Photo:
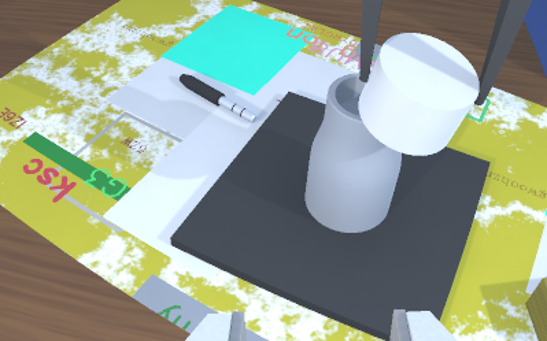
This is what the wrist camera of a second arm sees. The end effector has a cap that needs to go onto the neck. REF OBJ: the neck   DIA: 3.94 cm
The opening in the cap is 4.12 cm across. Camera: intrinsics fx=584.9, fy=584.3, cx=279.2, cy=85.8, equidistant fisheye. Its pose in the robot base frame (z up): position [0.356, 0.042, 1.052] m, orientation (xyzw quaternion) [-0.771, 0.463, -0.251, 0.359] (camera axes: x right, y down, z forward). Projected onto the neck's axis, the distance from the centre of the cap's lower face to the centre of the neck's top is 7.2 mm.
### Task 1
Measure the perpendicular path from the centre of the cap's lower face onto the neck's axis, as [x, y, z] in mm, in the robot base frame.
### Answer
[13.5, 22.2, 0.0]

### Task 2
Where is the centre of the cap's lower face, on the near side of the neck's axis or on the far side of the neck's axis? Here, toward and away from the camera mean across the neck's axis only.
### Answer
Near side

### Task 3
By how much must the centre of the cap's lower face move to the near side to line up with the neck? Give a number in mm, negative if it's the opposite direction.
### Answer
-17.3

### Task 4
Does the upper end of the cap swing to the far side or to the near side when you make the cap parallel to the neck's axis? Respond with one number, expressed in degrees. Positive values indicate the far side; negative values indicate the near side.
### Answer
5

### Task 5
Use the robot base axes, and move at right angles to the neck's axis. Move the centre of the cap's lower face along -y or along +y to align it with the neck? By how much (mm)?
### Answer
+y, 22.2 mm

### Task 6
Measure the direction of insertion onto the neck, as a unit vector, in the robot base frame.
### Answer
[0.00, 0.00, -1.00]

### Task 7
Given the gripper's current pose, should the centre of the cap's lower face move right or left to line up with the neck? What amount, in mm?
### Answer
Left, 19.3 mm

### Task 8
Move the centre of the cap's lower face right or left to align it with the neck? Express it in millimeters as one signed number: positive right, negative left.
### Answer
-19.3

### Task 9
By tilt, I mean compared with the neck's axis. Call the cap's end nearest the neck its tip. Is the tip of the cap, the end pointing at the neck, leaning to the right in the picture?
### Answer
No

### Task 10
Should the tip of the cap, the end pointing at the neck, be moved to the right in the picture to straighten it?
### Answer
Yes
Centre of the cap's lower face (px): (405, 116)
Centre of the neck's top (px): (368, 96)
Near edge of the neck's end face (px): (361, 120)
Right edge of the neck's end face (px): (405, 104)
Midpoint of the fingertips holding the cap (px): (421, 90)
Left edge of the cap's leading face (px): (359, 98)
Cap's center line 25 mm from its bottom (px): (426, 77)
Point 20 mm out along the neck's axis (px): (374, 62)
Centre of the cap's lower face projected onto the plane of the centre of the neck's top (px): (402, 127)
